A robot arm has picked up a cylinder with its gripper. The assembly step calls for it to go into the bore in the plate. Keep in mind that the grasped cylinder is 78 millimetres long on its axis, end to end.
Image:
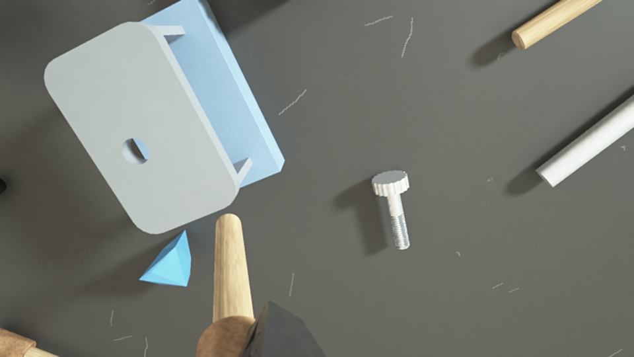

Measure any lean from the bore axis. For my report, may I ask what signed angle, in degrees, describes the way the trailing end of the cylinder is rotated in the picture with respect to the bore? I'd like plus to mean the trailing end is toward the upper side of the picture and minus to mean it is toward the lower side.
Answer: +6°
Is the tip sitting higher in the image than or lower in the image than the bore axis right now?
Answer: Lower
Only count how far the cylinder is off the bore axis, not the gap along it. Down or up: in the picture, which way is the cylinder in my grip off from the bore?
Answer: down
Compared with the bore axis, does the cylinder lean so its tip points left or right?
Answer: Left
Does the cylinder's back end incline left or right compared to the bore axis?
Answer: Right
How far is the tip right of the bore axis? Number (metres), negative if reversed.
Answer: 0.027
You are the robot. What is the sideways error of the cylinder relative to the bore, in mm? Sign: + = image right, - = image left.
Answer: +27 mm
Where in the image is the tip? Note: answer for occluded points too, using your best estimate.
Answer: (228, 224)
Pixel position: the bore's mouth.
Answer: (135, 151)
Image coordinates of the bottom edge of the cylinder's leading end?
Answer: (229, 234)
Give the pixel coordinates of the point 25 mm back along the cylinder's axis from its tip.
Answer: (230, 260)
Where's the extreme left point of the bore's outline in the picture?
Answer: (122, 151)
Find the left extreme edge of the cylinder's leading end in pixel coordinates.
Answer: (218, 225)
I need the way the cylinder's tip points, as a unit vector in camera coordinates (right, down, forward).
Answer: [-0.22, -0.25, 0.94]
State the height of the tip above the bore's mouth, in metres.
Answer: 0.003
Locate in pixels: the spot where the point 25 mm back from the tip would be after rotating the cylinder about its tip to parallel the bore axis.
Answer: (203, 270)
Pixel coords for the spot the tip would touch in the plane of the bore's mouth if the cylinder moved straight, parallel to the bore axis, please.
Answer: (230, 220)
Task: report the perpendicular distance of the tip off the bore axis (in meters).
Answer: 0.035
